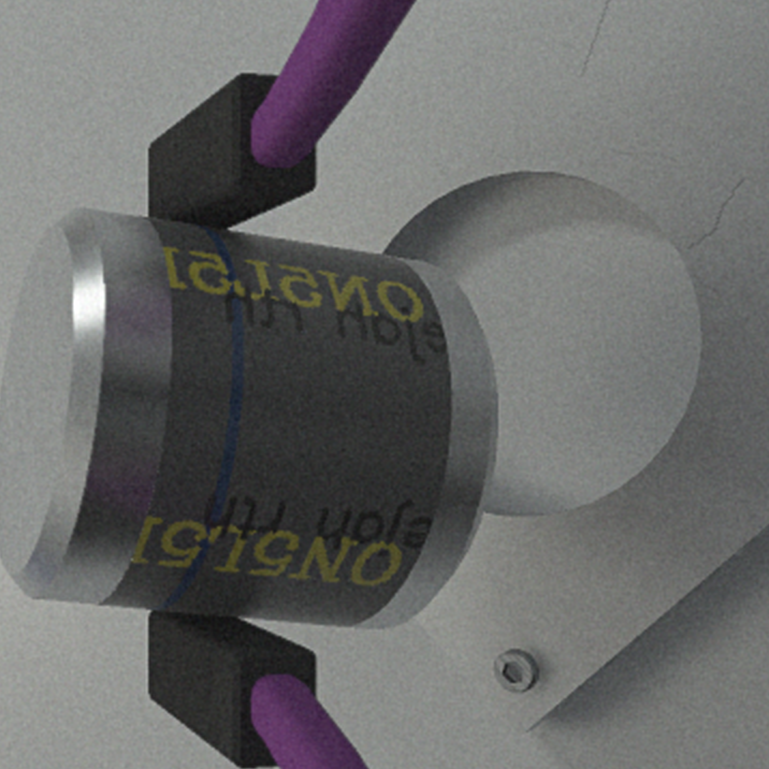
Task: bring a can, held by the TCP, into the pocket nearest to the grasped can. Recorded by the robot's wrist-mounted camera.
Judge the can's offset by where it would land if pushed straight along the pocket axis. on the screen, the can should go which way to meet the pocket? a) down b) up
b
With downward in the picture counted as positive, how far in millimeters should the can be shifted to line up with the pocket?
-10.8 mm
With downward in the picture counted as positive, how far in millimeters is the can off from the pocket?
+10.8 mm
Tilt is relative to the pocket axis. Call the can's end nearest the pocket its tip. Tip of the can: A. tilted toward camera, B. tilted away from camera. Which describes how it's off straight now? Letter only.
A
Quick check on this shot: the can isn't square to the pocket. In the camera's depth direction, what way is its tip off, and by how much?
Toward the camera, 35.0°
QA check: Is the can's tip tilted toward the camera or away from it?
The tip is tilted 35.0° toward the camera.
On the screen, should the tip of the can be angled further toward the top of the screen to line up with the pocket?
Yes
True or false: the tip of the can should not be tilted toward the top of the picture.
False
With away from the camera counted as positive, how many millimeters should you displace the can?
-0.9 mm
